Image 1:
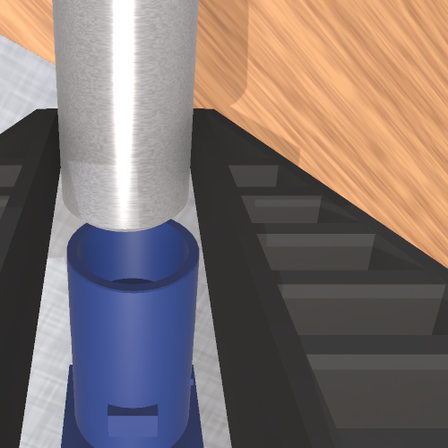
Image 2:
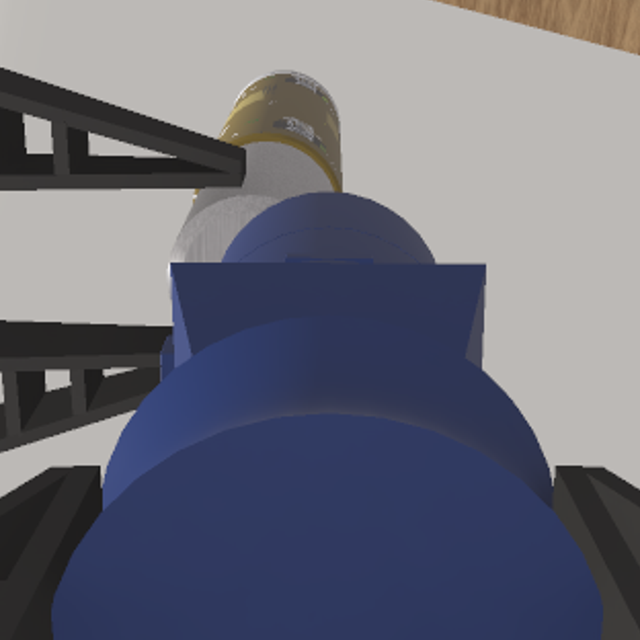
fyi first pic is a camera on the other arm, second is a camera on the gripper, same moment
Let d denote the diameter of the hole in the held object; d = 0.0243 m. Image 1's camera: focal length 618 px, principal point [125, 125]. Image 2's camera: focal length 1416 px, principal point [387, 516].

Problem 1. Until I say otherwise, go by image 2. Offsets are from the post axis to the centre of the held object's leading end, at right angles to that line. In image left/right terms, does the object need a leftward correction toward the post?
Yes
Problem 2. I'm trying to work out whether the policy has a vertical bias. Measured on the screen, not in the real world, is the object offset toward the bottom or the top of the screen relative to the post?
Top
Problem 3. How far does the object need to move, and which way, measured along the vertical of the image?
1.5 mm toward the bottom
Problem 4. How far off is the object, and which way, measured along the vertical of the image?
1.5 mm toward the top
